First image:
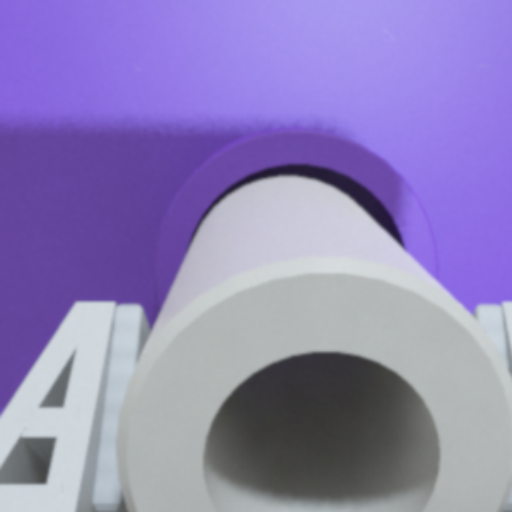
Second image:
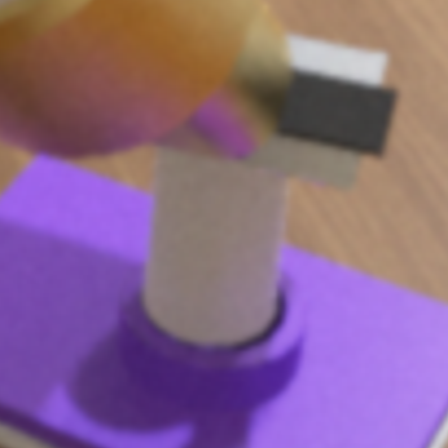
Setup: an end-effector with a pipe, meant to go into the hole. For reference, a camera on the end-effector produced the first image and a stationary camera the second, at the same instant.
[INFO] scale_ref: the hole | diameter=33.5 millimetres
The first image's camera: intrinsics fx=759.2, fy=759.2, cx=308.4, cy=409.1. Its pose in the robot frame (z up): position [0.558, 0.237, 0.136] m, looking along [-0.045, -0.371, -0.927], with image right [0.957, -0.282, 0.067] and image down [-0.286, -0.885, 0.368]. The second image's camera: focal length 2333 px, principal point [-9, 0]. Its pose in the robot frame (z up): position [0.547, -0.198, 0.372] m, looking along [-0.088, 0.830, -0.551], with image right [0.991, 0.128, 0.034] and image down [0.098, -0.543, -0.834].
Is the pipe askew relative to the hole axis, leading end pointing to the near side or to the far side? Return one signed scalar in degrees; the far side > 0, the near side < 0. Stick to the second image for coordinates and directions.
0
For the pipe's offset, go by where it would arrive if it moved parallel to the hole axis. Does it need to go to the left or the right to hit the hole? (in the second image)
right
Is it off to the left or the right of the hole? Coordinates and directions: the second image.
left
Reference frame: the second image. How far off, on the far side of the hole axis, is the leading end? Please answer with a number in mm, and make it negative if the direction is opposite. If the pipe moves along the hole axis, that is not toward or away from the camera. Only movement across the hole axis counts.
0
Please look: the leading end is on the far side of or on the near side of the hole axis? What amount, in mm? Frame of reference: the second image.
0 mm
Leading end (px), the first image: [288, 281]
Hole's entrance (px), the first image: [297, 281]
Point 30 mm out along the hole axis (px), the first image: [311, 338]
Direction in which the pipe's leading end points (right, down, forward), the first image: [-0.07, -0.37, 0.93]
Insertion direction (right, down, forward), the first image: [-0.07, -0.37, 0.93]
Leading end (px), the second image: [208, 300]
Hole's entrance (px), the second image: [214, 302]
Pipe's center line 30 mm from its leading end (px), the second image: [219, 195]
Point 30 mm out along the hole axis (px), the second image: [225, 197]
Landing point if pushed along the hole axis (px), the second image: [208, 300]
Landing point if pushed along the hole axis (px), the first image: [288, 281]
